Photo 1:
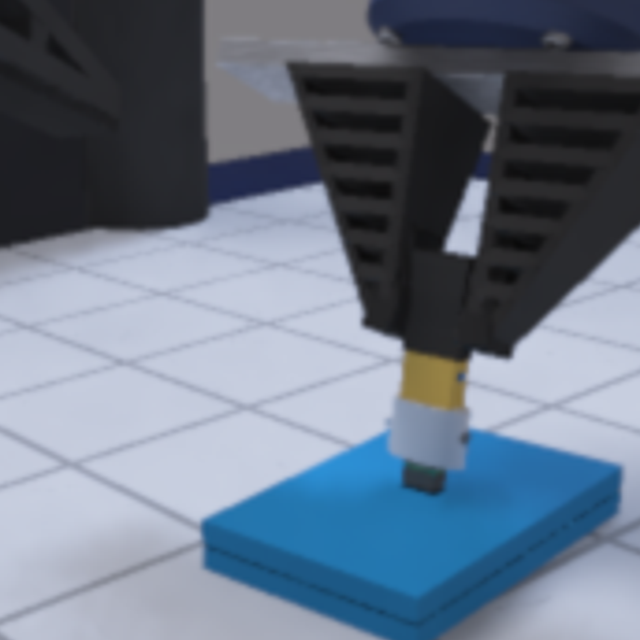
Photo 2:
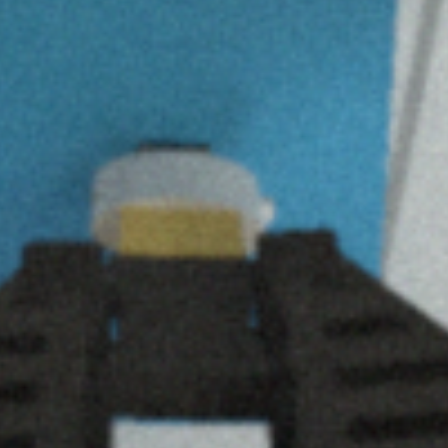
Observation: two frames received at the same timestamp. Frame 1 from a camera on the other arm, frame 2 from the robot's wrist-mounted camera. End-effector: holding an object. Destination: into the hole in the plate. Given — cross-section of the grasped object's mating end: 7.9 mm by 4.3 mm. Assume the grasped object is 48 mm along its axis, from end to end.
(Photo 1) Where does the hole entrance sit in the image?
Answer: (423, 487)

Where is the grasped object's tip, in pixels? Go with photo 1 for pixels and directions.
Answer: (422, 485)

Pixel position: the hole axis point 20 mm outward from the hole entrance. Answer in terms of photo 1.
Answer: (425, 395)

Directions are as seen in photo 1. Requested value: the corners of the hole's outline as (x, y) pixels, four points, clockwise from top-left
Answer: (399, 485), (413, 478), (447, 488), (434, 496)

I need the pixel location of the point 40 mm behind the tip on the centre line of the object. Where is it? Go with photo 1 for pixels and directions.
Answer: (442, 291)

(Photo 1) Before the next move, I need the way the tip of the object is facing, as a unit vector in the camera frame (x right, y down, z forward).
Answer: [-0.04, 0.95, 0.30]

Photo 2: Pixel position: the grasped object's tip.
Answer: (175, 163)

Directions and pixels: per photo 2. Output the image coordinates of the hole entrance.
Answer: (173, 161)

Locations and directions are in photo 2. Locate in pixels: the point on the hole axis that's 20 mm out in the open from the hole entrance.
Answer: (179, 218)

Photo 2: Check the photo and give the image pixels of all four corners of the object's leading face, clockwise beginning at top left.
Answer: (141, 144), (211, 147), (208, 181), (140, 178)

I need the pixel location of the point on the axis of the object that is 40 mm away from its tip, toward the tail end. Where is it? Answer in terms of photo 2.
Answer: (185, 348)

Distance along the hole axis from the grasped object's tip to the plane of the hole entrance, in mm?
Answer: 0.4 mm

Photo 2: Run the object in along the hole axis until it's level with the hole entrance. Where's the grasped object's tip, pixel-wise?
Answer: (175, 162)

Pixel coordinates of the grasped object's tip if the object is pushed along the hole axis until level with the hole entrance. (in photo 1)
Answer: (422, 487)

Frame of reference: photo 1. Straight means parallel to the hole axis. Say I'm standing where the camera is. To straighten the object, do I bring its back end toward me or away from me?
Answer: Toward

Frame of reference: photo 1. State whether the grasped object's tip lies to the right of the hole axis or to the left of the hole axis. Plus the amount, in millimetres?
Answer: left, 0.1 mm

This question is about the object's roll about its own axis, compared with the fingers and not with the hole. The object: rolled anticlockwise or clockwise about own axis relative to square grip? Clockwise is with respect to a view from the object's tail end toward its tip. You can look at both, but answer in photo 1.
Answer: clockwise

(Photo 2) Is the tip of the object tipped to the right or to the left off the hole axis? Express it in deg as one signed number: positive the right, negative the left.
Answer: 1
